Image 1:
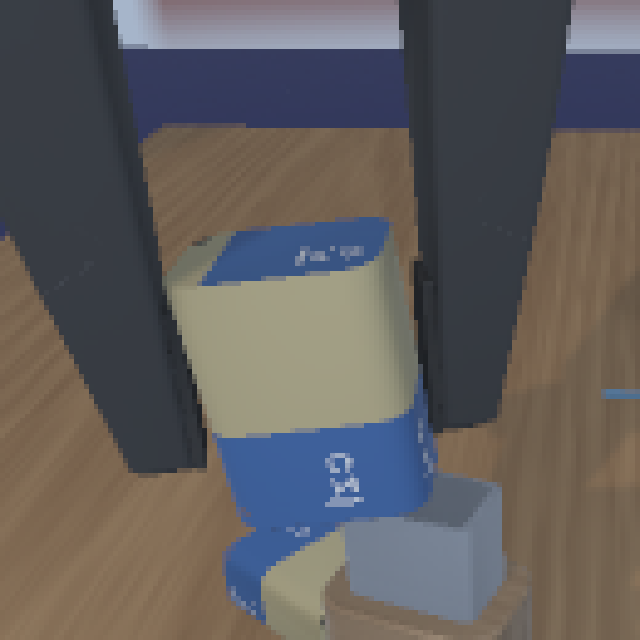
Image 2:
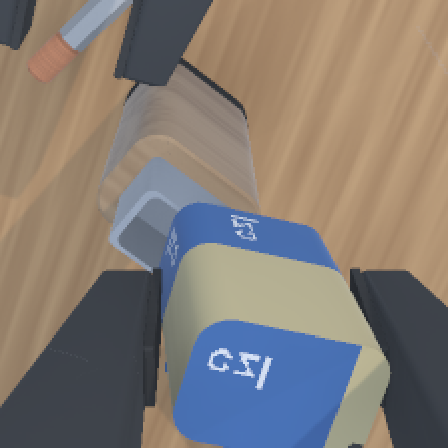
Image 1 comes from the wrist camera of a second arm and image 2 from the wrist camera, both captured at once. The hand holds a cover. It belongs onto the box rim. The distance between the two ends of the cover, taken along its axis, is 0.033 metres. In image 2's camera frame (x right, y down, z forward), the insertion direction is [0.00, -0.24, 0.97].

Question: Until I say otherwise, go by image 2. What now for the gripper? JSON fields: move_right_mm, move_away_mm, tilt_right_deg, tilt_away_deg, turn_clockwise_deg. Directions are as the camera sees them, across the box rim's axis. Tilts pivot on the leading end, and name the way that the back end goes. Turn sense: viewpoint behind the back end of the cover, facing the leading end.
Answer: {"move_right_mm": -10.2, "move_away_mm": -1.0, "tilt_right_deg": -6, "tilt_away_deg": -1, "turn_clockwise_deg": 22}
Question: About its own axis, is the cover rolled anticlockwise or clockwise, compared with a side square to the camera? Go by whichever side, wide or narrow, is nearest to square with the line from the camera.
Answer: clockwise
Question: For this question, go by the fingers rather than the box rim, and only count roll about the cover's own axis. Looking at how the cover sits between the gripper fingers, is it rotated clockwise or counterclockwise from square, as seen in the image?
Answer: Clockwise
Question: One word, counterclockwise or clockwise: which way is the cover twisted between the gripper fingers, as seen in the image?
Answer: clockwise
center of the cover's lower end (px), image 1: [342, 485]
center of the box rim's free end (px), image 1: [420, 493]
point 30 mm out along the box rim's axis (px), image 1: [404, 288]
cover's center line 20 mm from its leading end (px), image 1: [307, 352]
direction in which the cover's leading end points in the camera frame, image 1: [0.12, 0.86, 0.50]
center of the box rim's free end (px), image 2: [176, 249]
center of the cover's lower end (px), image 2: [240, 261]
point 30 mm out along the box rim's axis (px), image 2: [169, 355]
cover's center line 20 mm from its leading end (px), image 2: [262, 332]
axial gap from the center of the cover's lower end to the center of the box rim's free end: 2.6 mm
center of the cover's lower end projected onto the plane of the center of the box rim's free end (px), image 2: [239, 253]
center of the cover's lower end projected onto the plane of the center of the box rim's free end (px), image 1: [344, 501]
